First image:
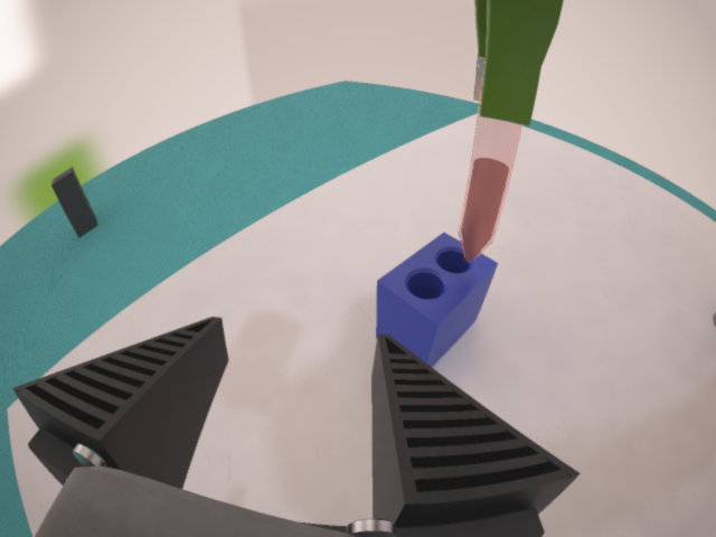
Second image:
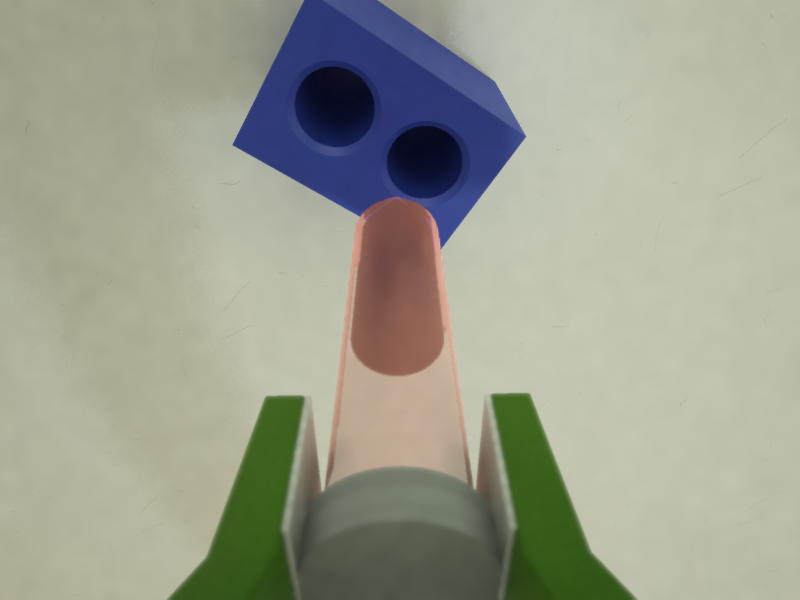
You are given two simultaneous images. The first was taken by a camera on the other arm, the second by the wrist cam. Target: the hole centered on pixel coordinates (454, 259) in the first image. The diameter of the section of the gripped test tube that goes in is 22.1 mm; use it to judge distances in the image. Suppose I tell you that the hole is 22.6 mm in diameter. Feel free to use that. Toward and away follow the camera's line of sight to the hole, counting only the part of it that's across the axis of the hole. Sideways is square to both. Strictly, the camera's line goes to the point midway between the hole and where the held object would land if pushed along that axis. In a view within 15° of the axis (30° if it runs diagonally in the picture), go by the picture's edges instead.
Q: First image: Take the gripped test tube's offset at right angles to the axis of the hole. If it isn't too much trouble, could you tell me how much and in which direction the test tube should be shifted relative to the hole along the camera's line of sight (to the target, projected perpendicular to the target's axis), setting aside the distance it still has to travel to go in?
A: 7 mm away from the camera

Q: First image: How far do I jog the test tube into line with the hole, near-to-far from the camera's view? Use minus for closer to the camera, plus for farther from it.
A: +7 mm

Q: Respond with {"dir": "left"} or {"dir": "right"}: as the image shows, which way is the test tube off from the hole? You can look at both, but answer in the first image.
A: {"dir": "right"}

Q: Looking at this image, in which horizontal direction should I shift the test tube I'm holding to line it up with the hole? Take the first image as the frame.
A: To the left.

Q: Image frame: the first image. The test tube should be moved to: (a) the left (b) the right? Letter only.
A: a
